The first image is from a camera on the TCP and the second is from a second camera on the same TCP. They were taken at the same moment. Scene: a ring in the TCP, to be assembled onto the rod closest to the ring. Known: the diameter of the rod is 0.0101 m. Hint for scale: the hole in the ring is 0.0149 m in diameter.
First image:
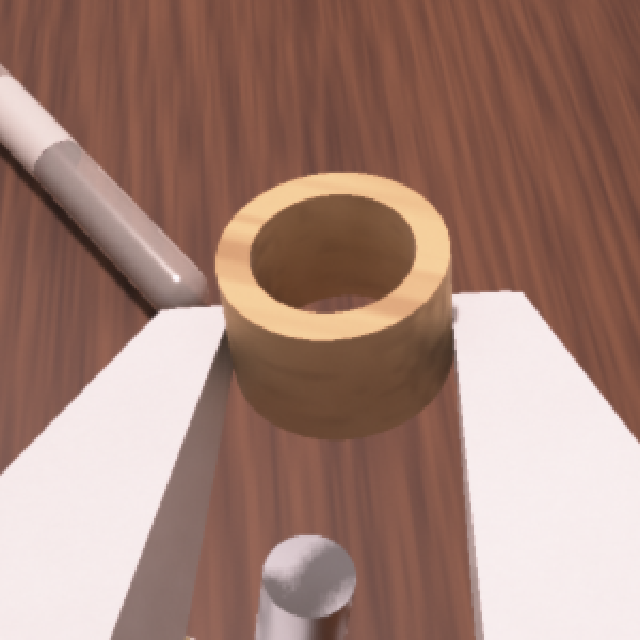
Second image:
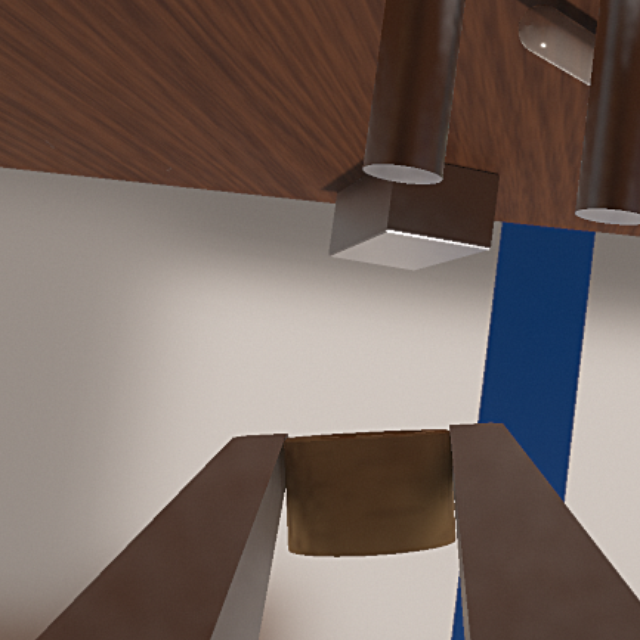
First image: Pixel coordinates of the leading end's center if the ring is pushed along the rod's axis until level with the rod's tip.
(312, 549)

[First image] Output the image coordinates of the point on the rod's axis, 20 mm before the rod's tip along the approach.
(327, 463)

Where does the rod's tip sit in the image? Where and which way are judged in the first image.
(309, 575)

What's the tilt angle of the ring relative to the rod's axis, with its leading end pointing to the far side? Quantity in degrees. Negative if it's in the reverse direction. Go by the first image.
1

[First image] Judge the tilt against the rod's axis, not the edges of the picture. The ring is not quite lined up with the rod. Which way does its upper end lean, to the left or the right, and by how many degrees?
To the left, 10°

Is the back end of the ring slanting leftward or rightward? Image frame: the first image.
It slants leftward.

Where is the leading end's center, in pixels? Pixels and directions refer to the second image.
(367, 433)

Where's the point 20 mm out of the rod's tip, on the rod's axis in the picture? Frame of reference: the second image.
(381, 330)

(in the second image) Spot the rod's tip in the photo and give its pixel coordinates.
(402, 174)

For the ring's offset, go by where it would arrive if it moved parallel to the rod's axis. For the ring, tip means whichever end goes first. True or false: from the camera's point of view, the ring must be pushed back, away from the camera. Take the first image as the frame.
False

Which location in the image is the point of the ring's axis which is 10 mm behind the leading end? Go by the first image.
(336, 280)

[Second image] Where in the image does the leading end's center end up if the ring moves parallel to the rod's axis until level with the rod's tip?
(401, 179)

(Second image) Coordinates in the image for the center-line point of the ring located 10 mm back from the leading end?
(371, 513)

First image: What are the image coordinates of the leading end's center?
(344, 353)

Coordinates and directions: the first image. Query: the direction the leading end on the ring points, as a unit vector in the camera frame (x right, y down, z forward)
[0.03, 0.76, 0.65]
